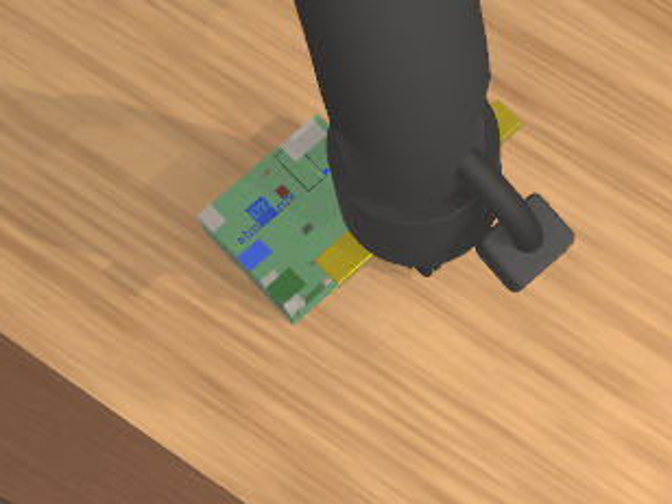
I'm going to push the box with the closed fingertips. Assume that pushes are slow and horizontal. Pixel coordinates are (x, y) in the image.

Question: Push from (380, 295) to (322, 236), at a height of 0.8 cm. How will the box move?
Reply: It slides along with almost no turn.
